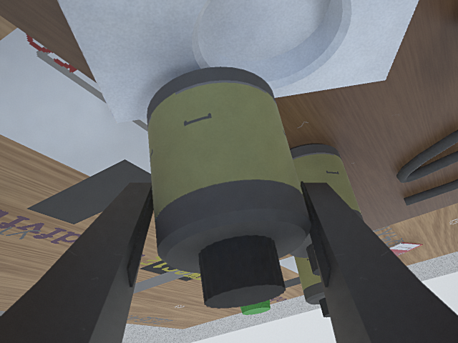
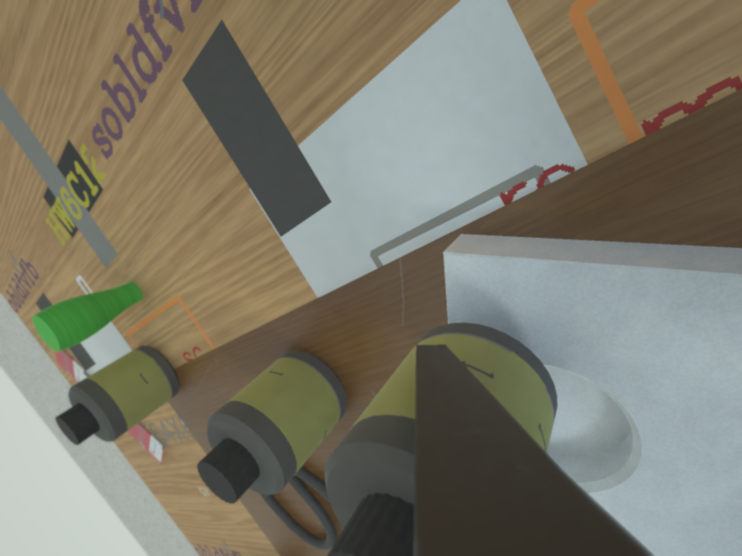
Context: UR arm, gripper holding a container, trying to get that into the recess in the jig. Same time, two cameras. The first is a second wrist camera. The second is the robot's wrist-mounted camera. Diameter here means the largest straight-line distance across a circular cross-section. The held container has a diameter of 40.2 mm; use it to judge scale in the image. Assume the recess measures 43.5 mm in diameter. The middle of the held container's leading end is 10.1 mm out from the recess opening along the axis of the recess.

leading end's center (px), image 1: (210, 108)
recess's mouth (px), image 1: (271, 36)
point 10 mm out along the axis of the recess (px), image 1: (279, 60)
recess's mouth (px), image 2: (546, 430)
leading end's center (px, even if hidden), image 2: (480, 382)
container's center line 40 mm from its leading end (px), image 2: (420, 502)
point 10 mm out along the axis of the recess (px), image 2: (539, 455)
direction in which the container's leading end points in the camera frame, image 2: [0.49, -0.42, 0.76]
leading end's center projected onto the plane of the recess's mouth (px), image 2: (490, 361)
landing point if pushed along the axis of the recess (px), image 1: (206, 84)

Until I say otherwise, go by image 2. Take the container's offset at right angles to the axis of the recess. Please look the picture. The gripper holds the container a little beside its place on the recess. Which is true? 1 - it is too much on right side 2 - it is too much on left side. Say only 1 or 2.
2

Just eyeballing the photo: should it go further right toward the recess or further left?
It should go further right.

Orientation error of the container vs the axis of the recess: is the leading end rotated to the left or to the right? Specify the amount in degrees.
0°

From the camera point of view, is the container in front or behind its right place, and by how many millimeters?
In front, 16.6 mm

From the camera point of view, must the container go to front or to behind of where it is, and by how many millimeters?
To behind, 16.6 mm
